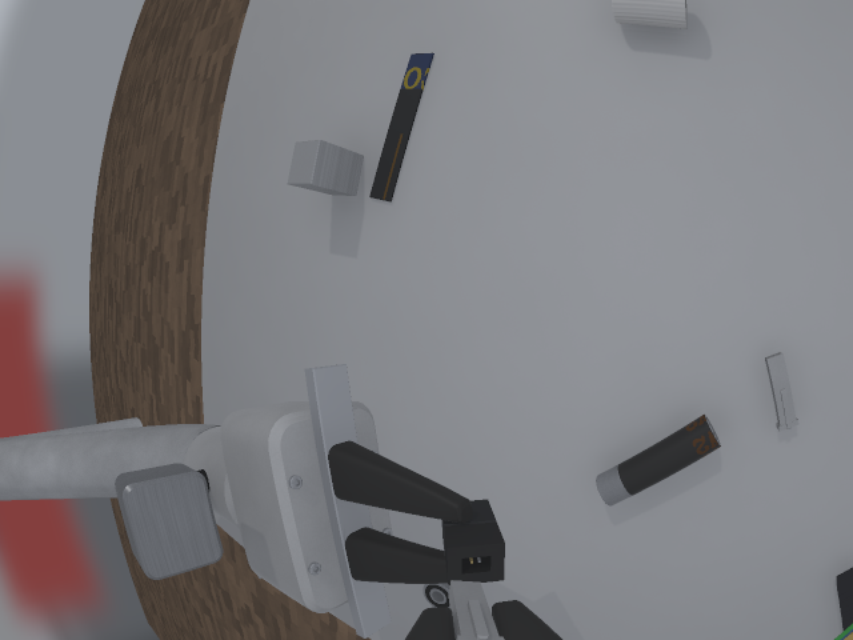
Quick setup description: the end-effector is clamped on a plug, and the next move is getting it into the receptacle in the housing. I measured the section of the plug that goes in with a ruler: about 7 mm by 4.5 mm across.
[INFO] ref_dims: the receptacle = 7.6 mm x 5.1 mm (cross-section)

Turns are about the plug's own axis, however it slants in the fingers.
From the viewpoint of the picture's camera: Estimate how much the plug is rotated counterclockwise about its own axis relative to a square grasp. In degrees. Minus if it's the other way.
-10
